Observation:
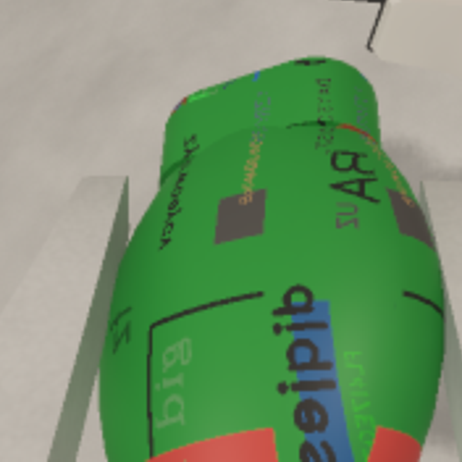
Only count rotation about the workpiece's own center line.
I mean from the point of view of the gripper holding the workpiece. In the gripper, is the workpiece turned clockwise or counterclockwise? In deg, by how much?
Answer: Counterclockwise, 27 degrees

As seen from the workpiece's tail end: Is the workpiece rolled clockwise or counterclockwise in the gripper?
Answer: Counterclockwise

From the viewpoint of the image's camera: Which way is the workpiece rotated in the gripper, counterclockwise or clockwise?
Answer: Counterclockwise

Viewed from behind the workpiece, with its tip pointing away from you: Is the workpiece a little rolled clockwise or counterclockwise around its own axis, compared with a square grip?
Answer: Counterclockwise
